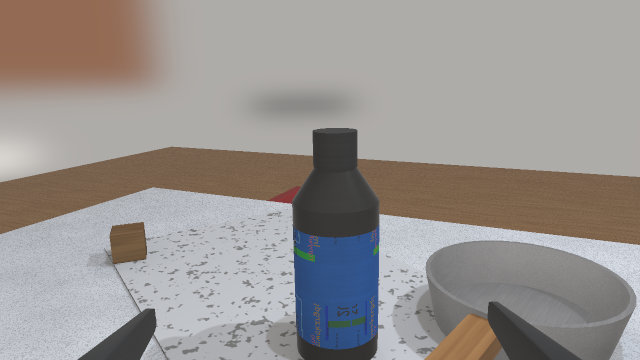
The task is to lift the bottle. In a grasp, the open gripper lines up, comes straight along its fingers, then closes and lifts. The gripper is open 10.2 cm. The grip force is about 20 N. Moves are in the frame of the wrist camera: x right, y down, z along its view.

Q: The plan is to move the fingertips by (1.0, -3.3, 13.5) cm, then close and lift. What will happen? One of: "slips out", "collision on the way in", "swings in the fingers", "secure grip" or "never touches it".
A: slips out
